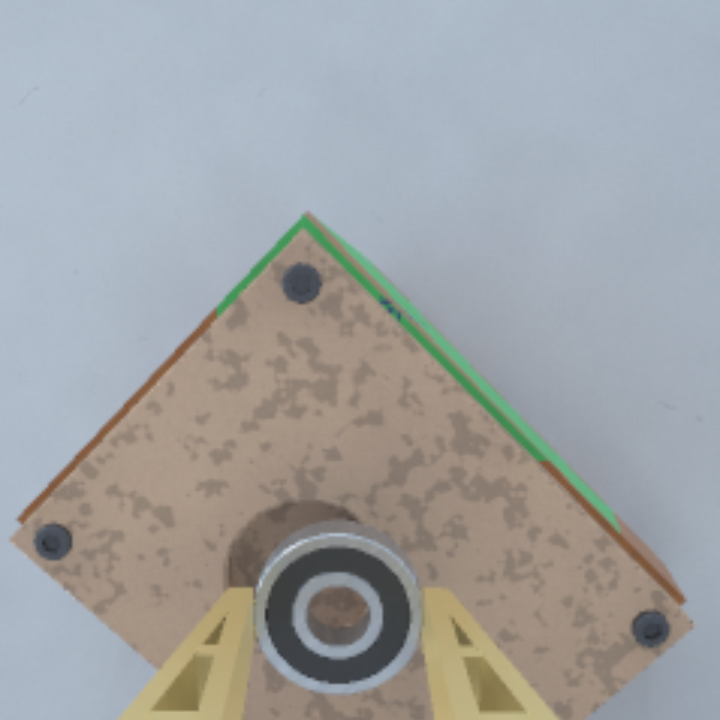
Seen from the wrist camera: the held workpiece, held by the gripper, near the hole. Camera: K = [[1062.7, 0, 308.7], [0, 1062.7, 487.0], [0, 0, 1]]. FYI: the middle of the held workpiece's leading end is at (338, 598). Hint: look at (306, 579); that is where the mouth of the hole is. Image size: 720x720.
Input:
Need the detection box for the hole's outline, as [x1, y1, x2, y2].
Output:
[227, 504, 385, 651]

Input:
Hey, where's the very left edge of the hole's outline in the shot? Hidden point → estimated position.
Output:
(227, 576)

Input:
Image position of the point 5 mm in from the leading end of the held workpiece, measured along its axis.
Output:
(338, 609)

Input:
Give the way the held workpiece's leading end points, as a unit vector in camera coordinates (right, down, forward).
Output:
[0.05, -0.23, 0.97]

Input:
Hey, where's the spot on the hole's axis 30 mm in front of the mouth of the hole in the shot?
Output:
(299, 657)

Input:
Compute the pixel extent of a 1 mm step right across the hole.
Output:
6.1

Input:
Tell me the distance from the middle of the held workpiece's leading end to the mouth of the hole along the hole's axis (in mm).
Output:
9.1 mm

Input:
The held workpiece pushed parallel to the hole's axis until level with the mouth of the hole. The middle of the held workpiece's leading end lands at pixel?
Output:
(338, 577)

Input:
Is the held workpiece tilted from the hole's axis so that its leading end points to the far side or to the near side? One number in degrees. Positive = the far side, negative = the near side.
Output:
2

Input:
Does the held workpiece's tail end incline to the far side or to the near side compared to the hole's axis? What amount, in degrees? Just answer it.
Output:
near side, 2°

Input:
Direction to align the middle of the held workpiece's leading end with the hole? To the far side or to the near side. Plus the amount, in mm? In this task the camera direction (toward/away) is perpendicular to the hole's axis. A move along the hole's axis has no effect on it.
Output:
far side, 0.5 mm

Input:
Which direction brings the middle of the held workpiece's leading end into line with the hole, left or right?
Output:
left
